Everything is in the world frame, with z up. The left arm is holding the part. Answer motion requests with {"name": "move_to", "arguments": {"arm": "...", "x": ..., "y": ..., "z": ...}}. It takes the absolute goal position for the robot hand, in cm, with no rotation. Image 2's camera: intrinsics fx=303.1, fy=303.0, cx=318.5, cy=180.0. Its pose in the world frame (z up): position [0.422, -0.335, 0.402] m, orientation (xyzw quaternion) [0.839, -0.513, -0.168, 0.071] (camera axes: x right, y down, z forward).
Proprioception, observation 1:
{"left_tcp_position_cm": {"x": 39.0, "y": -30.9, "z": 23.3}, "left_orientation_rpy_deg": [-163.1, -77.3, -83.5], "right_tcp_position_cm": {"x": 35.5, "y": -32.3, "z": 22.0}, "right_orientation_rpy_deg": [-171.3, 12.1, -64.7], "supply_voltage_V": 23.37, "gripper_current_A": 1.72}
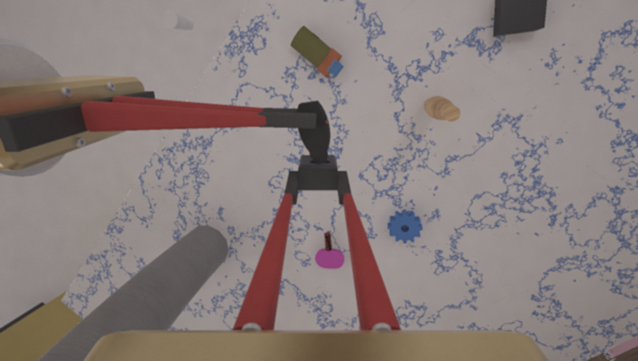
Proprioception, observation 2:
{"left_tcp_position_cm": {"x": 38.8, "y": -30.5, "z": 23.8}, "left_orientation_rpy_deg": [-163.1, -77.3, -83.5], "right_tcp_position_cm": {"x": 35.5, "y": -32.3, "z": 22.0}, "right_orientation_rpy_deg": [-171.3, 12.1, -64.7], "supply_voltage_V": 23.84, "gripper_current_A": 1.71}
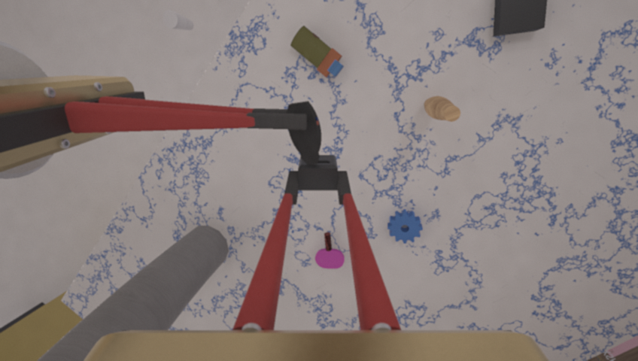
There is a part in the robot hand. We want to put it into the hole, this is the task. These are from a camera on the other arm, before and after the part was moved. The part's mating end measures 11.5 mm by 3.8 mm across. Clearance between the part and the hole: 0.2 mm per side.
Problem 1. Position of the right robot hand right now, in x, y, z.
{"x": 35.5, "y": -32.3, "z": 22.0}
